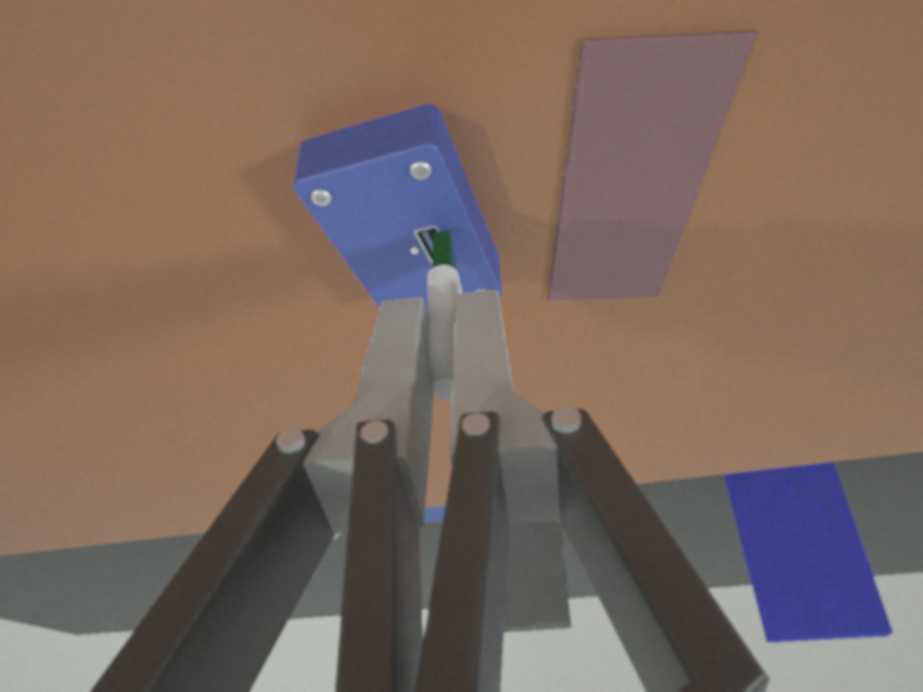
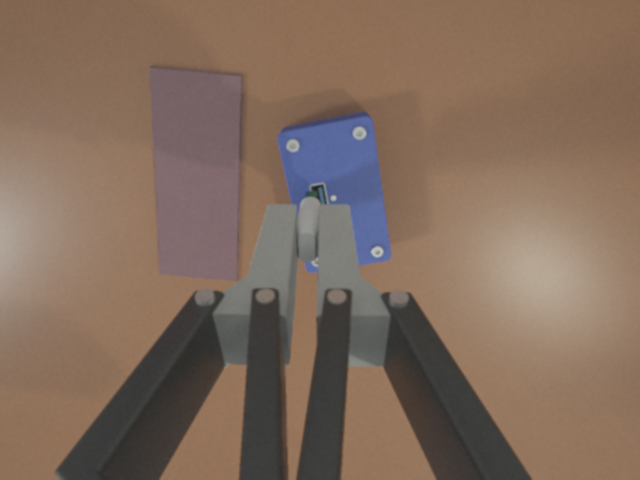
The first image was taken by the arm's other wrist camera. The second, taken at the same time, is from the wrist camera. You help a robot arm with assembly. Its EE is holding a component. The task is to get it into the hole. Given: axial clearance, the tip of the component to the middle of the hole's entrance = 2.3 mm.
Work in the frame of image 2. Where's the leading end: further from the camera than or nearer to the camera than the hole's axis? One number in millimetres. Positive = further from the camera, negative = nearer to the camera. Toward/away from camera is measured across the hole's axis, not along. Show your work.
Image 2: leading end at [311, 205], hole at [319, 200]
Image 1: leading end at [444, 246], hole at [433, 245]
Let g be the gap along the axis, d the offset away from image 2's camera, and s the offset to the right in image 2
s ≈ -2.9 mm
In image 2 it looks 2.4 mm out along the axis: 0.3 g + 0.96 d + 0.03 s = 2.4
In image 1 it looks 0.3 mm out along the axis: 0.74 g - 0.67 d + 0.04 s = 0.3
Solving: g = 2.3 mm, d = 1.9 mm
Answer: +1.9
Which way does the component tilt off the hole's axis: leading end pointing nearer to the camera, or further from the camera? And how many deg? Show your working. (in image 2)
If it were straight, the component would be seen about 18° from end-on
It's seen about 18° from end-on
Its back end leans 18 - 18 = 0°
Answer: 0°
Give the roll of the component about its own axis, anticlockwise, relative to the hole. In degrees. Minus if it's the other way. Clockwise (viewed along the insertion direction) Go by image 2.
-10
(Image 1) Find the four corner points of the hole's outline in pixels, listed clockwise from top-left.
[415, 231], [435, 226], [451, 258], [432, 262]
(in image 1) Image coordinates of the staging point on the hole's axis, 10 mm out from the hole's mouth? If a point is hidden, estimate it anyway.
[433, 275]
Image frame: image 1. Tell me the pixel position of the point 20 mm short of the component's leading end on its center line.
[445, 310]
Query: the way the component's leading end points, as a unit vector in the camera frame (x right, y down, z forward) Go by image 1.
[-0.01, -0.84, 0.54]
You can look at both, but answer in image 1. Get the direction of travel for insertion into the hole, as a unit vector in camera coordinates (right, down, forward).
[-0.01, -0.84, 0.54]
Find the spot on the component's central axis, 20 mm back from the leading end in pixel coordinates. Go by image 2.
[309, 223]
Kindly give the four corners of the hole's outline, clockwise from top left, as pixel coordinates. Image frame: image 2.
[310, 186], [323, 183], [329, 214], [316, 216]
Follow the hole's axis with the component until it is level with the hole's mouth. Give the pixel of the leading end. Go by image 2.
[312, 204]
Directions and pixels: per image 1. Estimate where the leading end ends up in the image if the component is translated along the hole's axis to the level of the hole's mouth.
[444, 240]
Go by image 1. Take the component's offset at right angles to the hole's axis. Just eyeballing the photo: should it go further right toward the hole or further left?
It should go further left.
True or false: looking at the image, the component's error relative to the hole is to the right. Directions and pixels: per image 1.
True
